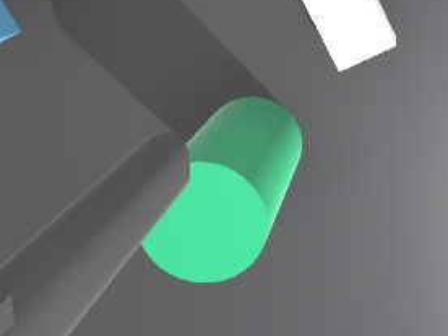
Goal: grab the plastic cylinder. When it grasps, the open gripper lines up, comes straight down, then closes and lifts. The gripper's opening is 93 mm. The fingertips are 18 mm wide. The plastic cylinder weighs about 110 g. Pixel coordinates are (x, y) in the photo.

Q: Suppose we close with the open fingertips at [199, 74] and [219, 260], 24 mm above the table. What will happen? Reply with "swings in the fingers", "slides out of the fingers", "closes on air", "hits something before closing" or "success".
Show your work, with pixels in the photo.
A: Way in: clear.
The fingers overlap it by 38 mm from their tips.
Width at the pads: 47 mm
Once gripped, the pads press on it about 15° from head-on.
Weight: about 110 g
Center of mass: [231, 177], 14 mm horizontally from the middle of where it's gripped
The pads can hold that.
Answer: success
